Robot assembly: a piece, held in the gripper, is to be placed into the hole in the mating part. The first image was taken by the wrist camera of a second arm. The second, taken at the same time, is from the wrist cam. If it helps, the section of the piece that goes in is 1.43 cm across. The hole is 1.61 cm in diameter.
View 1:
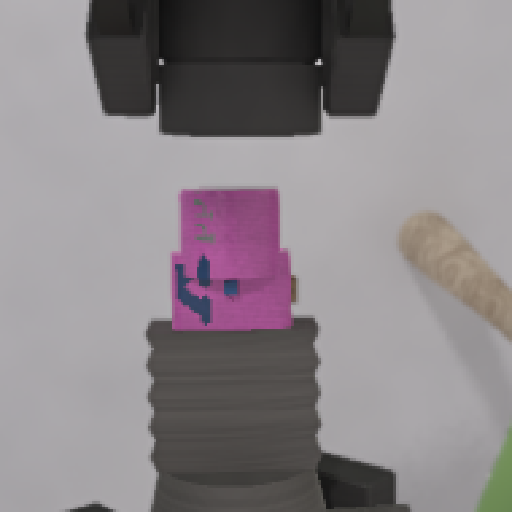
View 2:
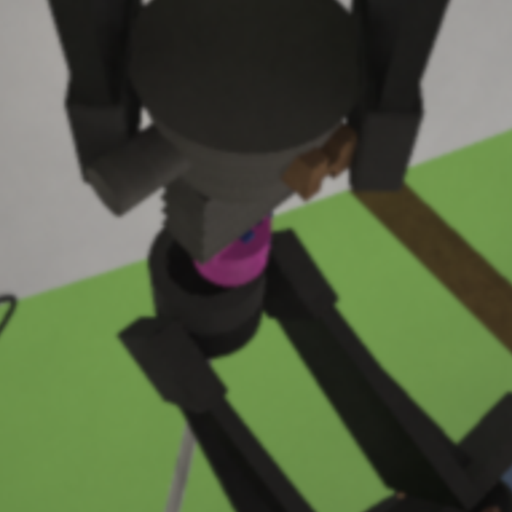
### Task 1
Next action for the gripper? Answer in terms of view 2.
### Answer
Swing the piece's rear end 4° further from the camera, pivoting on its tip. Shift the piece 5 mm to the left and 3 mm further from the camera. Then slide it straight in.
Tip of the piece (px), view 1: (228, 188)
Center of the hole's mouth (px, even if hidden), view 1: (240, 132)
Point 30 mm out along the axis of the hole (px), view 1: (240, 331)
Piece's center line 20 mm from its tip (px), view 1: (232, 327)
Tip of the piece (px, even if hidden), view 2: (229, 253)
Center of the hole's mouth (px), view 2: (206, 259)
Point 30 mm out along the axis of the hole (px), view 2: (203, 175)
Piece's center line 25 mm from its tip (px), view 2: (235, 189)
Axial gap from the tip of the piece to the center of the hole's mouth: 8 mm
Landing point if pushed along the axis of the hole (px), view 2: (229, 272)
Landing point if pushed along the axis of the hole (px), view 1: (228, 134)
